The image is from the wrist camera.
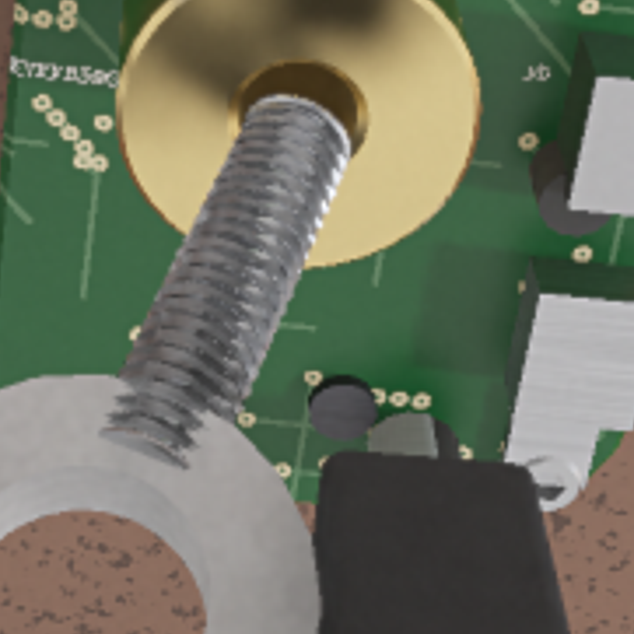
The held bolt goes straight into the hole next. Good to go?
No. Swing the held bolt's tail end 23° to the right and 14° toward the viewer, pivoting on its tip. Then guide it straight in.
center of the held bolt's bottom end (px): (299, 132)
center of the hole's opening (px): (297, 120)
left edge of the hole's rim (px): (237, 125)
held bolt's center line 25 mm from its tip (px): (109, 544)
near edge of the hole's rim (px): (293, 68)
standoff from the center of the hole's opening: 1 mm
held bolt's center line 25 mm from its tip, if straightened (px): (332, 473)
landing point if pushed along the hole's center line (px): (298, 118)
